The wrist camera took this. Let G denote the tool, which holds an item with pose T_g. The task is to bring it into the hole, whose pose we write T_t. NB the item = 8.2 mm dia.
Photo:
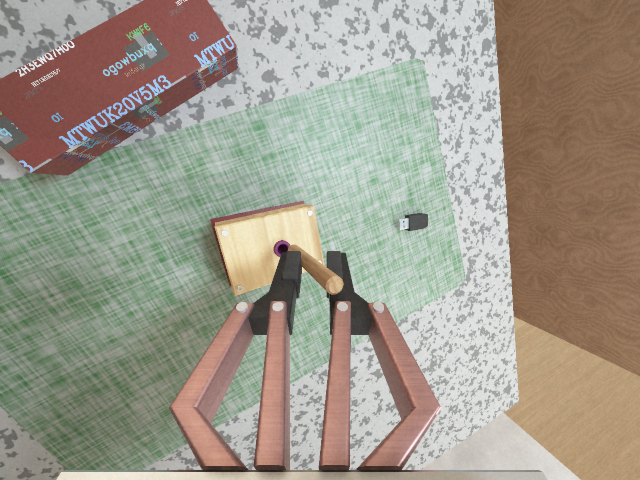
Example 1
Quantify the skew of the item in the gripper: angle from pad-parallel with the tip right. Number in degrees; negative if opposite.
-21

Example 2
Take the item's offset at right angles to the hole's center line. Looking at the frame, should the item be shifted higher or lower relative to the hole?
Lower

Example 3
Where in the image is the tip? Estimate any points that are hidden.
(293,249)

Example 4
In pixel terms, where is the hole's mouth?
(283,249)

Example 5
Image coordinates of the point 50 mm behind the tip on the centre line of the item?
(317,270)

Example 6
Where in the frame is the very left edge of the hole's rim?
(278,249)

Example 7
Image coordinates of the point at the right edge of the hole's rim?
(288,248)

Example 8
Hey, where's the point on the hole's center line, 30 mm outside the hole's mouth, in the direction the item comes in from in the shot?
(293,258)

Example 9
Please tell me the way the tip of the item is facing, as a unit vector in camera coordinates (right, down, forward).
[-0.36, -0.16, 0.92]

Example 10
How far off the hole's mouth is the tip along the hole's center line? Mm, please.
Hard to tell at this size: about 13 to 34 mm. A closer look would settle it.

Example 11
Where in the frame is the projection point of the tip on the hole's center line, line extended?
(293,258)

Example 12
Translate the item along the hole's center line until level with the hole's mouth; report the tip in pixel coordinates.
(282,242)
